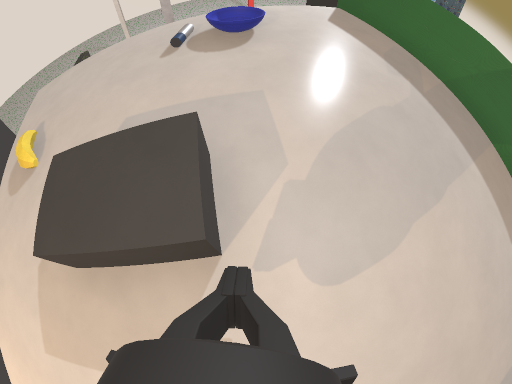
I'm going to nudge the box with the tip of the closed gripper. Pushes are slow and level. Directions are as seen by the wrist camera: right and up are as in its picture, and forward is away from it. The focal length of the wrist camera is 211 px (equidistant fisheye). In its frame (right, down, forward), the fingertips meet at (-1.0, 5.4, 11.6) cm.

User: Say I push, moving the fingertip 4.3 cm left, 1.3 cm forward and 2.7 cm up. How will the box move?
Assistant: It slides, and turns counterclockwise by about 15° (seen from above).
